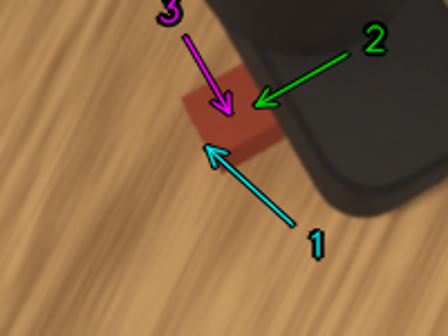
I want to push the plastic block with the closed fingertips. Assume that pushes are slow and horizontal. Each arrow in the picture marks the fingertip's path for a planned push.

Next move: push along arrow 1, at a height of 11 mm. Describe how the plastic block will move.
It slides, and turns clockwise by about 35° (seen from above).
